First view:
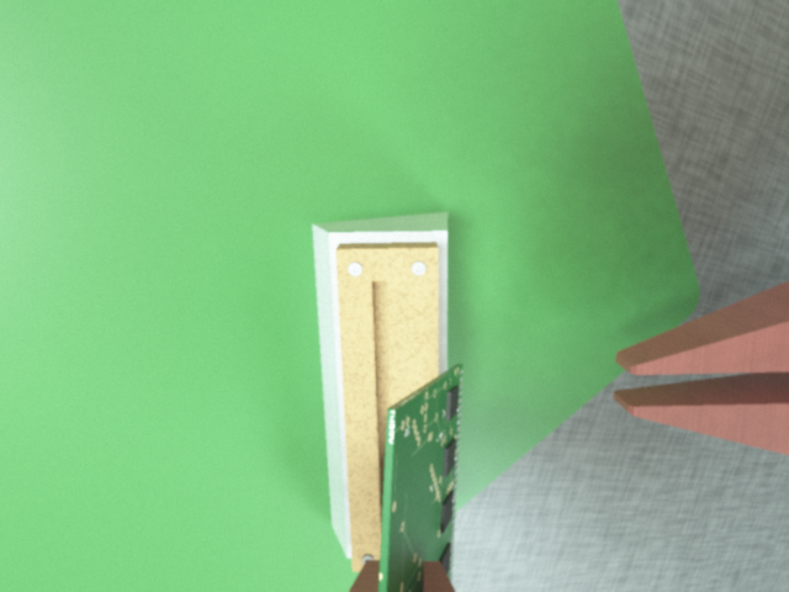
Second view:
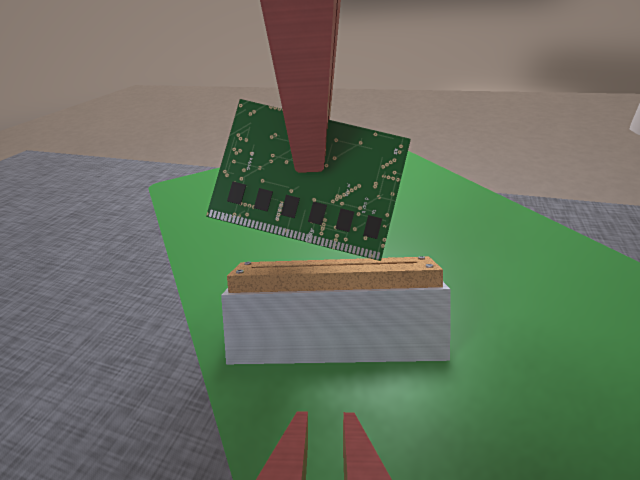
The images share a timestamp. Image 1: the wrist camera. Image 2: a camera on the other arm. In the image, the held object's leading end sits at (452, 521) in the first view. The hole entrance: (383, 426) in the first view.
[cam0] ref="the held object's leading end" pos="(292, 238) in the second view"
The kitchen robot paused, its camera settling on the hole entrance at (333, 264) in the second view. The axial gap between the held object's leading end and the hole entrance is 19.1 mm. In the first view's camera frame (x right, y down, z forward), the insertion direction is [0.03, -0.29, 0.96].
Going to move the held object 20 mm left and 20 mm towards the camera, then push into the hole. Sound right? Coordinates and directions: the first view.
No. Swing the held object's rear end 16° right and 17° away from the camera, pivoting on its leading end. Then make that move, and guide it straight in.
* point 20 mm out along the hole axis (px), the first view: (380, 464)
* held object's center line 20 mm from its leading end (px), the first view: (436, 552)
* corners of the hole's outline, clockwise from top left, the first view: (372, 282), (386, 282), (393, 549), (381, 549)
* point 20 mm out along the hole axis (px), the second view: (331, 229)
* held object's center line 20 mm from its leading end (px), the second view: (302, 200)
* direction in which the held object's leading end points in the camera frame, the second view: [-0.25, 0.96, -0.08]
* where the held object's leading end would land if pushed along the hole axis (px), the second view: (294, 275)
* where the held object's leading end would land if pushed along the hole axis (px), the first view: (448, 480)
